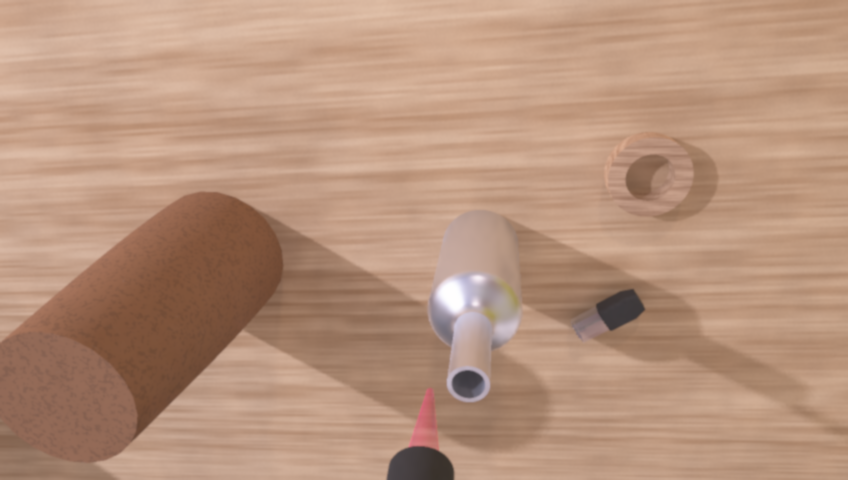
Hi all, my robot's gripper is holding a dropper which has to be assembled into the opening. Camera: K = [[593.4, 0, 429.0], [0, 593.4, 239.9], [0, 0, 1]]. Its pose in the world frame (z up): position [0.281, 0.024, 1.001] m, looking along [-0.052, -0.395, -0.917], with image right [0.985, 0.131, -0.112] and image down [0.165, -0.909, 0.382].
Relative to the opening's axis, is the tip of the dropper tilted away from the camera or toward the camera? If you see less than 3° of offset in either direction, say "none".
none

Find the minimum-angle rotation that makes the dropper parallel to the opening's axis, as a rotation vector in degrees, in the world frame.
[0, -2, 0]

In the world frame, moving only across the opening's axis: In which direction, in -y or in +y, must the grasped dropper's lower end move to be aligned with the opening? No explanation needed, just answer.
+y

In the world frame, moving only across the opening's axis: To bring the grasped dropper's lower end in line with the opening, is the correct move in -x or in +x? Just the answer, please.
+x

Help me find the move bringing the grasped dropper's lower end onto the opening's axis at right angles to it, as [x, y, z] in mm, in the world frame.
[11.8, 2.1, 0.0]

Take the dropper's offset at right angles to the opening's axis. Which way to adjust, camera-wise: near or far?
Near.

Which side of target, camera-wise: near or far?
Far.
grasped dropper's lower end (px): [430, 390]
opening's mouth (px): [468, 384]
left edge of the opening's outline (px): [451, 381]
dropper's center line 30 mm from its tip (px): [422, 457]
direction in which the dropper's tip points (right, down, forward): [0.07, -0.38, 0.92]
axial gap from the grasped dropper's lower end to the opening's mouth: 3.9 mm
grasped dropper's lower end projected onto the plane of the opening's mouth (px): [431, 383]
